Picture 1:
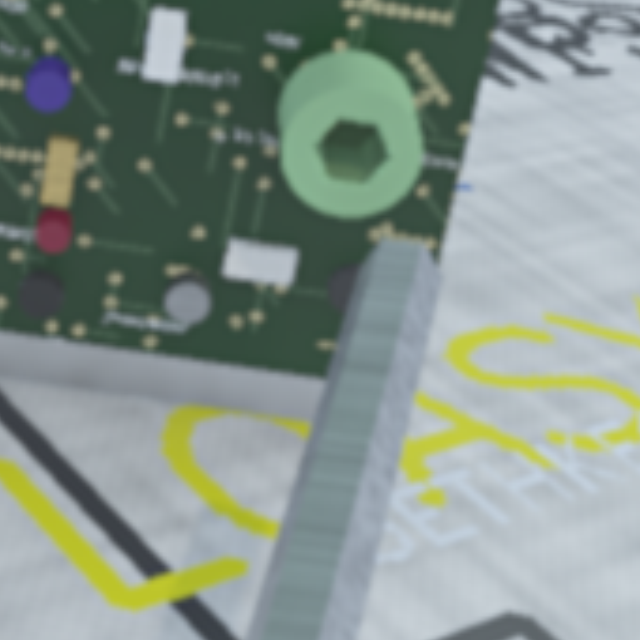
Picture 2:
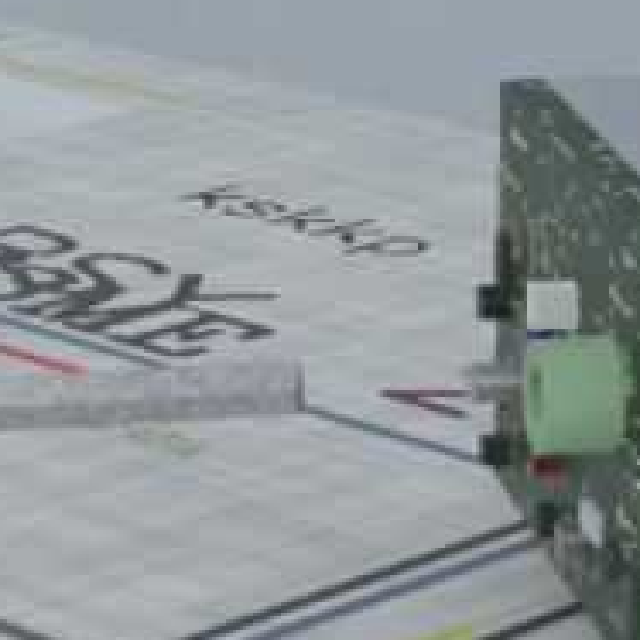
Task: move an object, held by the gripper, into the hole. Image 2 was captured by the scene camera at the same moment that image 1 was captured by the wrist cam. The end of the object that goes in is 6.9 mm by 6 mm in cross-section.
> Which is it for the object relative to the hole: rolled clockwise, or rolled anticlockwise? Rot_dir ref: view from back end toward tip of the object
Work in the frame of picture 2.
anticlockwise
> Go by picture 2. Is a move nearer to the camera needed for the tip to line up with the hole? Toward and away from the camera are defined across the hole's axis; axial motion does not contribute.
no
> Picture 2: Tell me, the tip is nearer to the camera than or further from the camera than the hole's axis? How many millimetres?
2.5 mm nearer
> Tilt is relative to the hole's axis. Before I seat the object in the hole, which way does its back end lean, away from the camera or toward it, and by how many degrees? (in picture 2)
Away from the camera, by 13.6 degrees.
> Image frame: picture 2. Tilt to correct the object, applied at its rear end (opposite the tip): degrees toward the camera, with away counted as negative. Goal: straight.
13.6°
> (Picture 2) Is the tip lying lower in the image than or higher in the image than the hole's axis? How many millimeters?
2.3 mm higher
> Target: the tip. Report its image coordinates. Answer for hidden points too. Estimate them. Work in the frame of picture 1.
(402, 270)
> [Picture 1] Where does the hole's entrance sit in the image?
(352, 152)
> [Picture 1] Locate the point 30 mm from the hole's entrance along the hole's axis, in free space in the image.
(376, 308)
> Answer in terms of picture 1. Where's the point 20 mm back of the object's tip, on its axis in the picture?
(364, 409)
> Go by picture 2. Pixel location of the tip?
(302, 386)
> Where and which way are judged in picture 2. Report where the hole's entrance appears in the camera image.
(535, 396)
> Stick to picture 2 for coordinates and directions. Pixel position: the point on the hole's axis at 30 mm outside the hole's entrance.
(284, 407)
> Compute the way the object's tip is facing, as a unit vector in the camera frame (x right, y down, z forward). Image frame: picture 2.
[1.00, -0.06, 0.00]
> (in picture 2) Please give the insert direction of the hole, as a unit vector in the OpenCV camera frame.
[0.97, -0.06, 0.24]
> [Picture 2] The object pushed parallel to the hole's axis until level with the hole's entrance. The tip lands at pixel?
(539, 376)
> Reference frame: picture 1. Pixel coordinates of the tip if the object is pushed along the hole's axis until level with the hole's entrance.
(375, 128)
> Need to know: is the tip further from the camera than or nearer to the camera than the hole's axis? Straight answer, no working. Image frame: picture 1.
nearer
